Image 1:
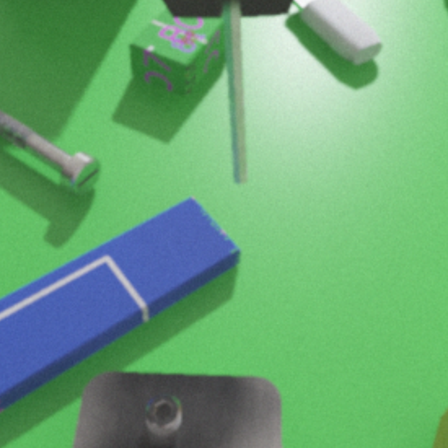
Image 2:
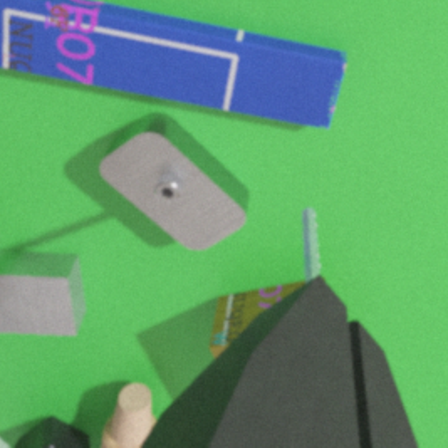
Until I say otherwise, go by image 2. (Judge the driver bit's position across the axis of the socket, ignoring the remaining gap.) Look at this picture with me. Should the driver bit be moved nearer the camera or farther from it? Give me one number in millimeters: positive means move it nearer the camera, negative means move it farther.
-22.9 mm
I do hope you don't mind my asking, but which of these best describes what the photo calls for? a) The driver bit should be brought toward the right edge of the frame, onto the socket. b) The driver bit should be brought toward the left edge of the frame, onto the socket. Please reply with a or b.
b
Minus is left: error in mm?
35.3 mm
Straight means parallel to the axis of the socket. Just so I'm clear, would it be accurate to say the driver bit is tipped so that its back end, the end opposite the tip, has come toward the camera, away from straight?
Yes
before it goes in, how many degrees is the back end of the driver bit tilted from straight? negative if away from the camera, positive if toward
+12°
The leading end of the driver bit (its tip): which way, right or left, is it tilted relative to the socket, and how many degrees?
Left, 2°
